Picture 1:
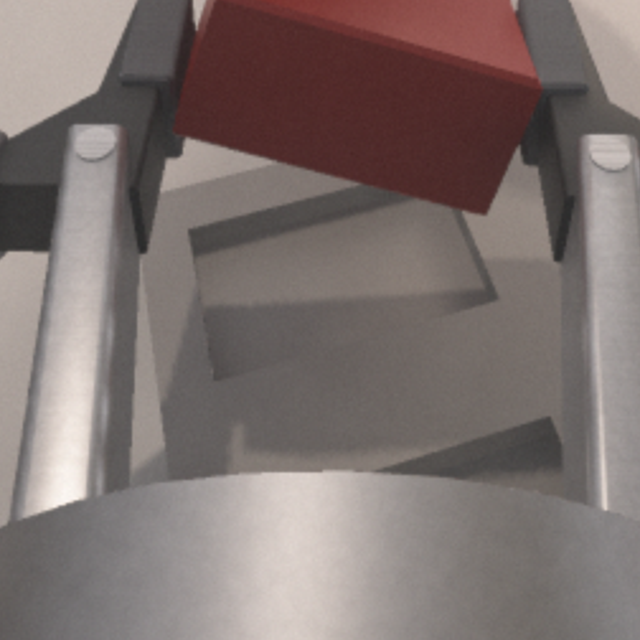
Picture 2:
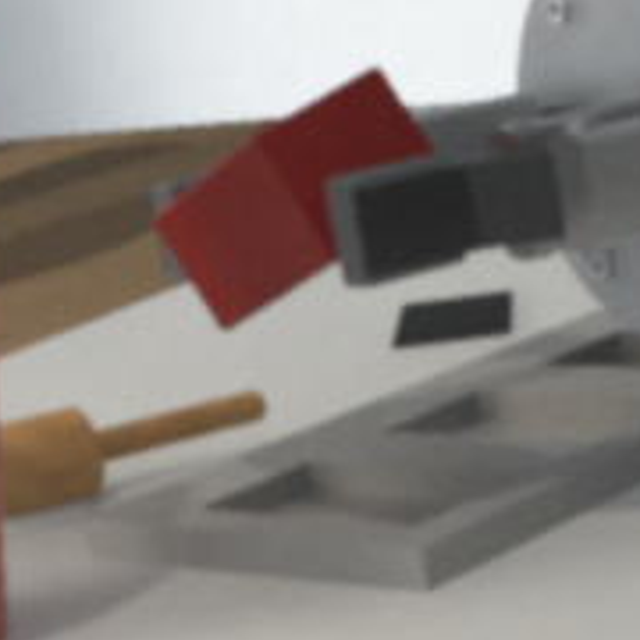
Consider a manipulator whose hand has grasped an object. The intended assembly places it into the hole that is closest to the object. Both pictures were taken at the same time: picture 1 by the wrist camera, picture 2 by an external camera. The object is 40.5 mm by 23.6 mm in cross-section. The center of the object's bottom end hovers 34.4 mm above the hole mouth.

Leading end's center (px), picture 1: [329, 124]
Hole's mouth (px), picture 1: [337, 263]
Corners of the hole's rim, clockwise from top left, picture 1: [187, 229], [441, 163], [500, 299], [214, 382]
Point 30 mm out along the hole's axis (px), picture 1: [327, 132]
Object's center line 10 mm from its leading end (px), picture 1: [353, 61]
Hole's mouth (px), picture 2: [359, 491]
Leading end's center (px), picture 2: [336, 261]
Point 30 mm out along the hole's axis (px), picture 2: [329, 295]
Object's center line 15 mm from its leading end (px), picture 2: [281, 175]
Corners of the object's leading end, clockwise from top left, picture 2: [229, 330], [335, 259], [449, 189], [336, 263]
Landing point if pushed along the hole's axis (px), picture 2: [370, 487]
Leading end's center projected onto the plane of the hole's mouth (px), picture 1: [341, 277]
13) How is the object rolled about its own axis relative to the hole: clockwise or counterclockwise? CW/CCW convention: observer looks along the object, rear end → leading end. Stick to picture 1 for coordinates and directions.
Clockwise
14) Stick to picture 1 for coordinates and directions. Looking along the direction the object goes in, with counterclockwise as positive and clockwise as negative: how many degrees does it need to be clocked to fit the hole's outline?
16°
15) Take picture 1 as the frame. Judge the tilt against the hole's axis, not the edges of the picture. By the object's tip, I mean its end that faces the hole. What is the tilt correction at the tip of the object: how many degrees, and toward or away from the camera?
14° away from the camera
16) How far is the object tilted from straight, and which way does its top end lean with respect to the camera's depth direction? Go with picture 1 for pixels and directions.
14 degrees, top end away from the camera
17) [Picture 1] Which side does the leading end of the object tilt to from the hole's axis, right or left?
Left
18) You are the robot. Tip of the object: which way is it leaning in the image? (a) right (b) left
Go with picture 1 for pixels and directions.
b
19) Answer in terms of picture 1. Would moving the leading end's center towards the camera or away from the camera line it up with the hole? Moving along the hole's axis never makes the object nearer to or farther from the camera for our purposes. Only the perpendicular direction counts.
Away
